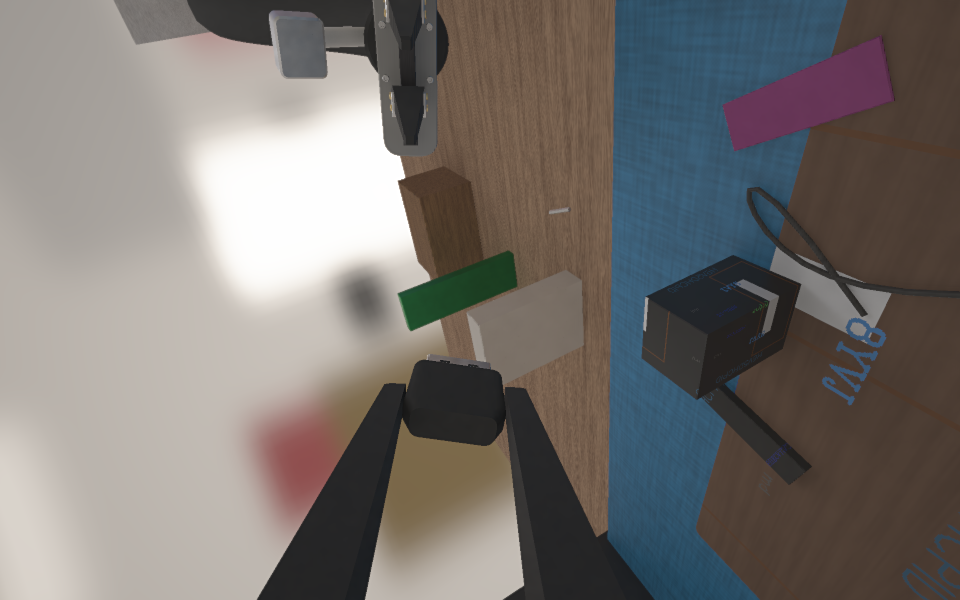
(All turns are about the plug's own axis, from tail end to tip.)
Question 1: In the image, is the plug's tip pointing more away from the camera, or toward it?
Away

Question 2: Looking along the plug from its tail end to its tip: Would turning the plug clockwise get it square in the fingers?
No

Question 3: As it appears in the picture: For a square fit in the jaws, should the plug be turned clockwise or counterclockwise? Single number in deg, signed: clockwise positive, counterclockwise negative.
-6

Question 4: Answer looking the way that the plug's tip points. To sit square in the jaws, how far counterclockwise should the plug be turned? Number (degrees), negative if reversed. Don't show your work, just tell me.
6

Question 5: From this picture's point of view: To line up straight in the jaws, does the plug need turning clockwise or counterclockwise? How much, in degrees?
6 degrees counterclockwise
